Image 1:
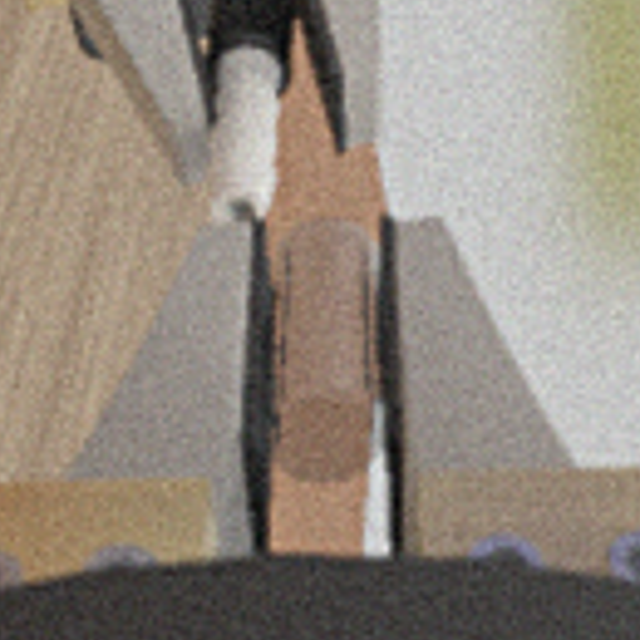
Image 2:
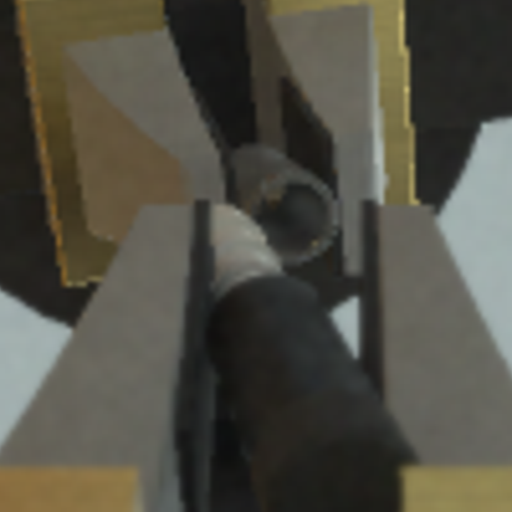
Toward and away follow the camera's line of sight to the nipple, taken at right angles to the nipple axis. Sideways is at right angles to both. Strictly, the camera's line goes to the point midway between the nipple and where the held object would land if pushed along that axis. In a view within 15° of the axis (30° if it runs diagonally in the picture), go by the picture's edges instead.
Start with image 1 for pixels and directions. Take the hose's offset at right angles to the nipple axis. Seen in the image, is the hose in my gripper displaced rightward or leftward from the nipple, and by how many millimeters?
Rightward, 8 mm
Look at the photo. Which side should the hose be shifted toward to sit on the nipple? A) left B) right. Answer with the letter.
A
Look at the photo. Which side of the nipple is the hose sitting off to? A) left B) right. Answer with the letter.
B
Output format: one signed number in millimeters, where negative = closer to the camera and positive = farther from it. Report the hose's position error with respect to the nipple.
-5
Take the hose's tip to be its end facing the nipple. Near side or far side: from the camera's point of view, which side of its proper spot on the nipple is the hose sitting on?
Near side
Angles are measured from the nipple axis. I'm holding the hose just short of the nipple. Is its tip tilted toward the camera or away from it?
Away from the camera.
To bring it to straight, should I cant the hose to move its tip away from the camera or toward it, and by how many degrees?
Tip toward the camera, 9°
